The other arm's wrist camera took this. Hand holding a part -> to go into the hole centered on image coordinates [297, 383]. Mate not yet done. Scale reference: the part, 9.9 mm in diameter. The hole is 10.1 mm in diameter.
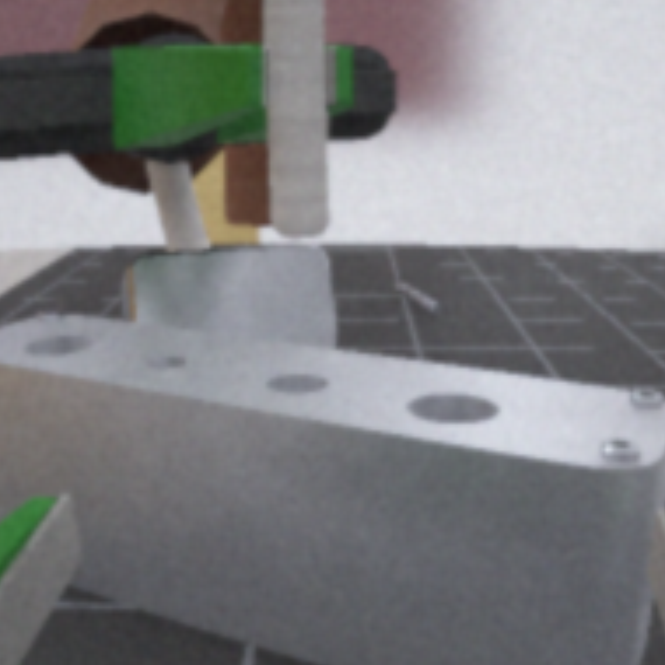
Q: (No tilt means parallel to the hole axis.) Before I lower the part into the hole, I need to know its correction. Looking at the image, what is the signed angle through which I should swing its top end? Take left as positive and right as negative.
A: -3°
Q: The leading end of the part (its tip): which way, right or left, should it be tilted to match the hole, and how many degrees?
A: Left, 3°
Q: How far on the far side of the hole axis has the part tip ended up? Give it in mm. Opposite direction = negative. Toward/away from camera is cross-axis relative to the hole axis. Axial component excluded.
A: 13.6
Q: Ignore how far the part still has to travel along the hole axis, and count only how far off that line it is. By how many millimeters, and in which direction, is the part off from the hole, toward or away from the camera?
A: 13.6 mm away from the camera
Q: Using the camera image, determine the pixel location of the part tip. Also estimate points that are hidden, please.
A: (301, 236)
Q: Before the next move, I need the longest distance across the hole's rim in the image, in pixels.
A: 62 px
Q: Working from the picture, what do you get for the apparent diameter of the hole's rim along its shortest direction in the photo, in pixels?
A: 19 px
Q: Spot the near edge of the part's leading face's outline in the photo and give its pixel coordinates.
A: (301, 238)
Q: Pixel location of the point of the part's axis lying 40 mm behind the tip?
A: (293, 1)
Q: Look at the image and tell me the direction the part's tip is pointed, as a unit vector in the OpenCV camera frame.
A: [0.02, 0.95, 0.31]
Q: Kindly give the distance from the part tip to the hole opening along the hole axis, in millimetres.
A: 22.0 mm
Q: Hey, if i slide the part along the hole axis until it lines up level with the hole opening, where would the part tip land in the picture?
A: (302, 359)
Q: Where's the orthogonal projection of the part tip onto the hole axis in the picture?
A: (296, 249)
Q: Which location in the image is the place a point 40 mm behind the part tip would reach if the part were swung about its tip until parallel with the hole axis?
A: (305, 1)
